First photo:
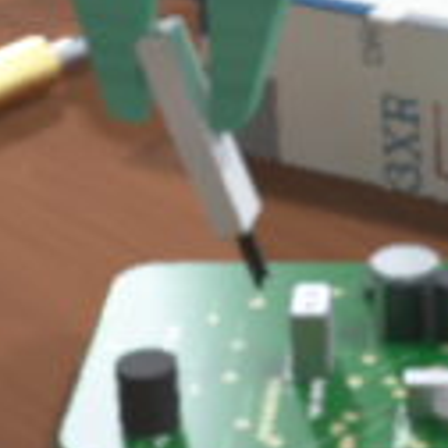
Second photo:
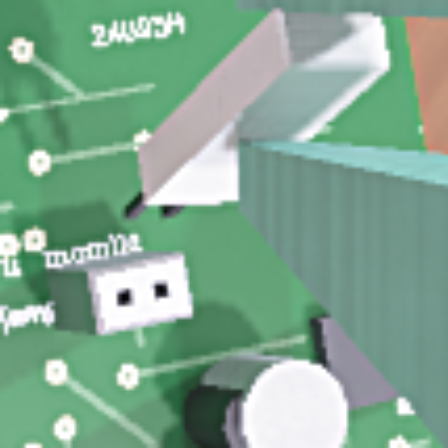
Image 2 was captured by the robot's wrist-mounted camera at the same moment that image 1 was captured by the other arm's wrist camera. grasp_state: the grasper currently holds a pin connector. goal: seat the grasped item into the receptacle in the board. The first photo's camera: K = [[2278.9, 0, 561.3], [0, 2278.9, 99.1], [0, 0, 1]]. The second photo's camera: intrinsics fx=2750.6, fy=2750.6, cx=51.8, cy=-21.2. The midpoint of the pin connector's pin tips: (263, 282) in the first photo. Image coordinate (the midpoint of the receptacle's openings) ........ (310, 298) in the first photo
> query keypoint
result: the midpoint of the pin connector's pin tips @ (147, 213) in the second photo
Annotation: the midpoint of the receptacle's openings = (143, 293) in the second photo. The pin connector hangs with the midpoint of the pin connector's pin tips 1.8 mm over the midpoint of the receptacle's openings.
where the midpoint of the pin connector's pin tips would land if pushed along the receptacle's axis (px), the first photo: (264, 297)
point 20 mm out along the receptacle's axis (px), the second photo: (274, 306)
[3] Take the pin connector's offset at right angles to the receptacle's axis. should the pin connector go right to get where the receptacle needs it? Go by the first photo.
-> yes
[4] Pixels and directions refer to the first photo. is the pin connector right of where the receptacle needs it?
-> no
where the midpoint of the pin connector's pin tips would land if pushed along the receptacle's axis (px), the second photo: (137, 213)
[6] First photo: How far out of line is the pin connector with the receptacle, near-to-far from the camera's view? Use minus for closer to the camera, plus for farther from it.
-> +1.1 mm
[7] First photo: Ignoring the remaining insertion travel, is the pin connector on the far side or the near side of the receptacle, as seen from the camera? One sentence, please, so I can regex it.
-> It is on the far side.
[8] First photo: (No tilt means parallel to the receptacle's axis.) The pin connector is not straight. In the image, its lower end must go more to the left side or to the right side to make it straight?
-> left
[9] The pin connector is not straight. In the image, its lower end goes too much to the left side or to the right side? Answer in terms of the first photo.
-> right
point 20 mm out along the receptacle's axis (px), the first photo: (303, 130)
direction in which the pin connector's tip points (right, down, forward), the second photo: [-0.30, 0.38, 0.87]
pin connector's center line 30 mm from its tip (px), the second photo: (329, 40)
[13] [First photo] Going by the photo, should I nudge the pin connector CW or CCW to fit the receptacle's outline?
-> Nudge it 8.3° CCW.
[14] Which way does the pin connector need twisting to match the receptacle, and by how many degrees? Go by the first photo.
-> Counterclockwise, 8.3°
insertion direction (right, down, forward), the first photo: [0.00, 0.93, 0.38]
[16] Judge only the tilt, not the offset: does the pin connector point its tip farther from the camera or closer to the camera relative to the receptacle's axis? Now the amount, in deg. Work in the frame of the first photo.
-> closer, 3.4°
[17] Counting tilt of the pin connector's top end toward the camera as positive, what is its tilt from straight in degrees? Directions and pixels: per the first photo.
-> -3.4°
